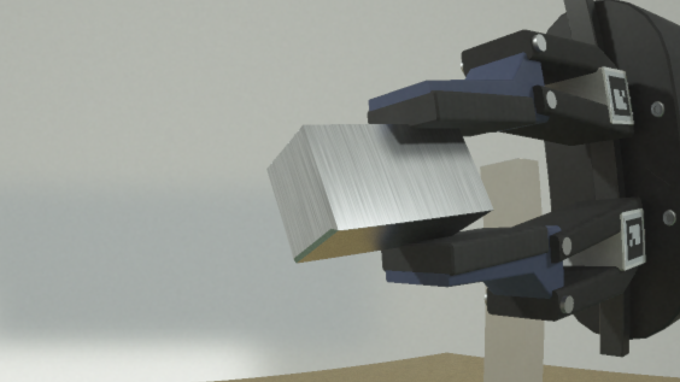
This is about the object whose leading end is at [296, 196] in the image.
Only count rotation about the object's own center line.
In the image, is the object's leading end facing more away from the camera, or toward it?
Toward

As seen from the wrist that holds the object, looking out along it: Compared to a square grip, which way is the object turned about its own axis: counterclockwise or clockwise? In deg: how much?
Clockwise, 22°

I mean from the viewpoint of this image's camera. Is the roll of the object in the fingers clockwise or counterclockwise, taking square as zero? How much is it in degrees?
Counterclockwise, 22°
